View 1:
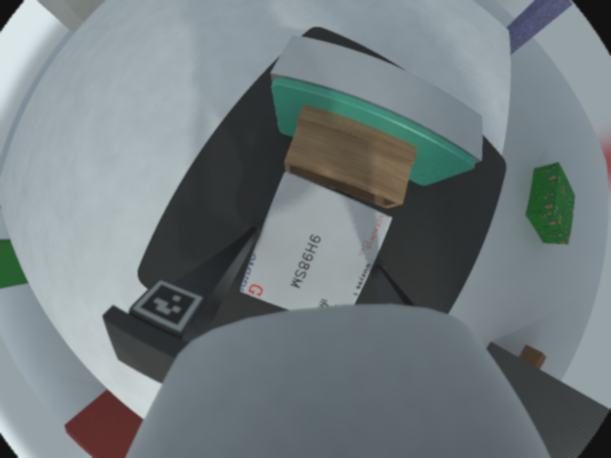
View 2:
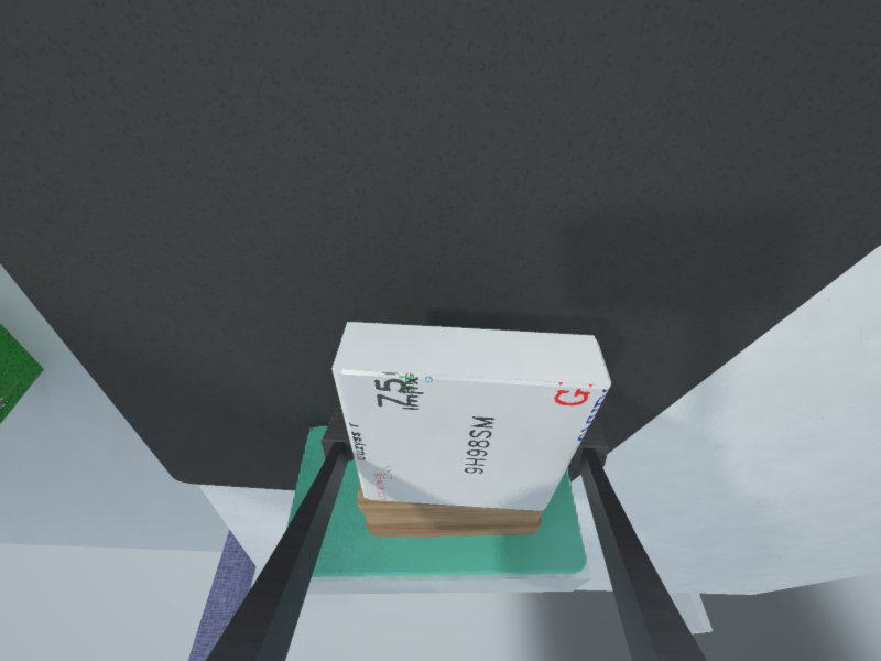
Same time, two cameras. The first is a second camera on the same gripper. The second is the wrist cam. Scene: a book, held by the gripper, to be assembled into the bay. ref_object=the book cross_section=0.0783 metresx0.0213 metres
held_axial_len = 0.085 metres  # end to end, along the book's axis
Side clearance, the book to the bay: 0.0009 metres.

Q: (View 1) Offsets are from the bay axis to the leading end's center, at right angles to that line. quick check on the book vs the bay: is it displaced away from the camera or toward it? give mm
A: toward the camera, 8.4 mm
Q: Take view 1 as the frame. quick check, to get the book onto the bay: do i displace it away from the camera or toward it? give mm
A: away from the camera, 8.4 mm
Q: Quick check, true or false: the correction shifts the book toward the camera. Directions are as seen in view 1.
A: False
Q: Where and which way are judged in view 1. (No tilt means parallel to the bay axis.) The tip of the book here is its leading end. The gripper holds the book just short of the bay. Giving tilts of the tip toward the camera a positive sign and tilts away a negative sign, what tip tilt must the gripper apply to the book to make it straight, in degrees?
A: -5°
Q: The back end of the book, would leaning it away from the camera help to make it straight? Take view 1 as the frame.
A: No
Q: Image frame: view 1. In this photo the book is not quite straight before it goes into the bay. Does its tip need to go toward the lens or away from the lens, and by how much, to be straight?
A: Away from the lens, 5°
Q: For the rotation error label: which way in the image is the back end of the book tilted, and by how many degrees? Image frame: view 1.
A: Left, 4°
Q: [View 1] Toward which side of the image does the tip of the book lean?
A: Right
